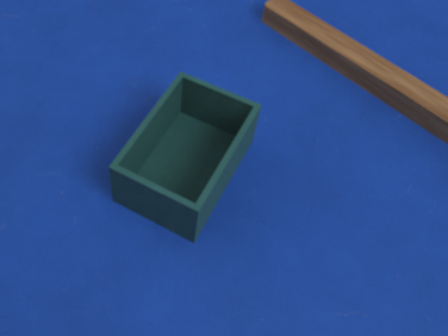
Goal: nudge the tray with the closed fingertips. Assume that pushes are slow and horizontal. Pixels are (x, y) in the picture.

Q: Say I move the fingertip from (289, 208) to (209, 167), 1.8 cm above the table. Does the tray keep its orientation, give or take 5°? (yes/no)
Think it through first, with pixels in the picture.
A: In the picture, it goes mostly left.
The center of mass is at (186, 156).
The push's line passes through the center of mass.
Pushing left, through the center of mass, slides it with almost no turn.
Answer: yes
